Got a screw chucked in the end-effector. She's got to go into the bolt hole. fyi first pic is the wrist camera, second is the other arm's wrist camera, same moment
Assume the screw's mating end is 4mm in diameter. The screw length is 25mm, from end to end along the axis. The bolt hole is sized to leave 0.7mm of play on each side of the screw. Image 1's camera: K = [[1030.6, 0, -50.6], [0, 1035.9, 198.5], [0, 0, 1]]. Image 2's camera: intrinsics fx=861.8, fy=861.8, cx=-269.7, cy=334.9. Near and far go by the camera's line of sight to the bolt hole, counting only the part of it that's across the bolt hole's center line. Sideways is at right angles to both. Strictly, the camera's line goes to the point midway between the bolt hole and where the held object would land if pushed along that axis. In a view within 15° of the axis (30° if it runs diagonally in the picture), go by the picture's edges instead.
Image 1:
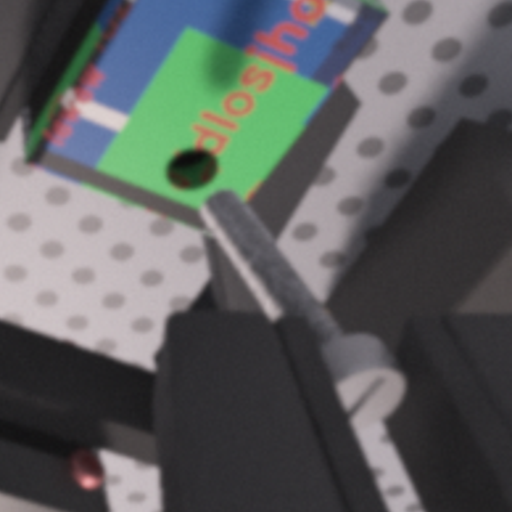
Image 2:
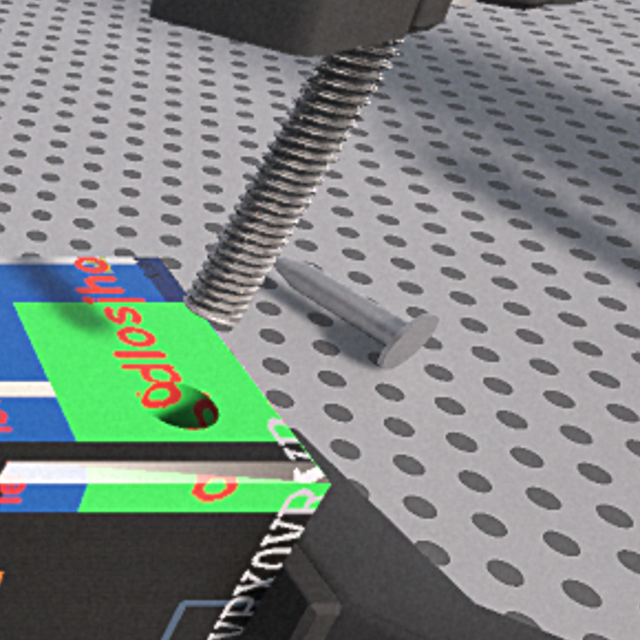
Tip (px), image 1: [219, 204]
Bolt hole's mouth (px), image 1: [192, 169]
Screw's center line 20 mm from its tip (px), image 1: [327, 355]
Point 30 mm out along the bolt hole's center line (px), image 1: [261, 397]
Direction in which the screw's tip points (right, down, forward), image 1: [-0.22, -0.58, 0.78]
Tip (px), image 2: [209, 311]
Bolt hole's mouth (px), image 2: [179, 404]
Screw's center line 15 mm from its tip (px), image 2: [329, 103]
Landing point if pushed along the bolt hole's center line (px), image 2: [177, 390]
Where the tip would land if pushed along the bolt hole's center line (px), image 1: [205, 159]
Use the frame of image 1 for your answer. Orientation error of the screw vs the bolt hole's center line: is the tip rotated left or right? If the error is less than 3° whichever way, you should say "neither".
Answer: Left
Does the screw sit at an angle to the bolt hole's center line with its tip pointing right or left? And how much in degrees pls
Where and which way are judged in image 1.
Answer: Left, 12°
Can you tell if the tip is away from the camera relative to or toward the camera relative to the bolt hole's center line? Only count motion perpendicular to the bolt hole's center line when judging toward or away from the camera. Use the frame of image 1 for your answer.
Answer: Toward
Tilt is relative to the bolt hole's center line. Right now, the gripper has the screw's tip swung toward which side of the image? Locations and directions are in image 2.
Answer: Left
